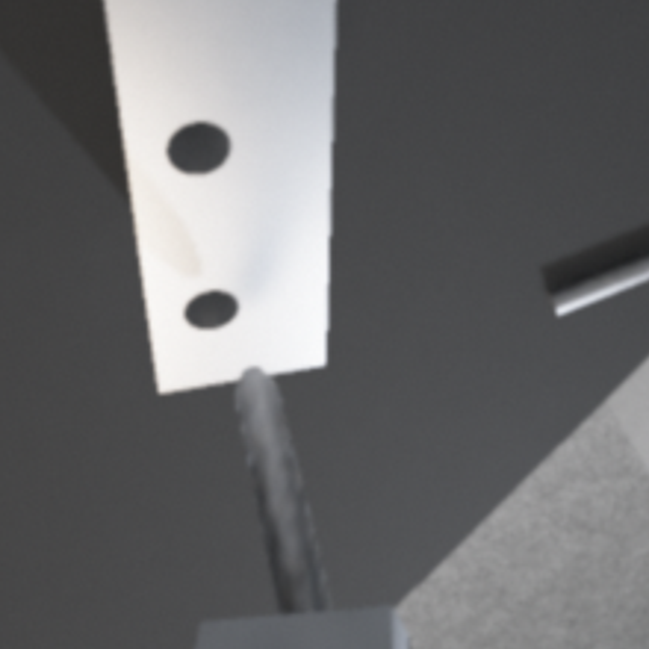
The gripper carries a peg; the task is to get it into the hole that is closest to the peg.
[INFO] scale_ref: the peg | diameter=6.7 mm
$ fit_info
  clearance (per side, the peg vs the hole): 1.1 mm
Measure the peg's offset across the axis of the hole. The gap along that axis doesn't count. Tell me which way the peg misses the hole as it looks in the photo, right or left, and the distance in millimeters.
Right, 4 millimeters

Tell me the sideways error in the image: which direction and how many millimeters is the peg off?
Right, 4 mm

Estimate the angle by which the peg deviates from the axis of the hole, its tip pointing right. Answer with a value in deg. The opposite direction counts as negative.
+1

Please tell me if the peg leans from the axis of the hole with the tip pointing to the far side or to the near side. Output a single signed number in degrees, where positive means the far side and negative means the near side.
-1

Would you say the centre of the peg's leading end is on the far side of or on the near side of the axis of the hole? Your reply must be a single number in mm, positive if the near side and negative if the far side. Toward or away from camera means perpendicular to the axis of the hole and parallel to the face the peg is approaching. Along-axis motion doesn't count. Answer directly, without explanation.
-7

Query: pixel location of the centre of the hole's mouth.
[211, 310]

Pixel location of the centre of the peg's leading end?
[252, 373]

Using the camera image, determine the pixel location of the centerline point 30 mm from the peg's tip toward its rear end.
[291, 545]

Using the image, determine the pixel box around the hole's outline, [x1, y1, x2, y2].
[182, 289, 239, 330]

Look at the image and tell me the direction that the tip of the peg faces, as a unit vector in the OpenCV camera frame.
[-0.23, -0.63, 0.74]

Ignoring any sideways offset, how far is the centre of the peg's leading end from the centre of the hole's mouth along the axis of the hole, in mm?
9 mm

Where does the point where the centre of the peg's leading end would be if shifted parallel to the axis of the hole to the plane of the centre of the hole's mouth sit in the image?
[242, 332]

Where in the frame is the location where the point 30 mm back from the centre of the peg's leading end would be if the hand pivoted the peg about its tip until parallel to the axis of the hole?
[294, 543]
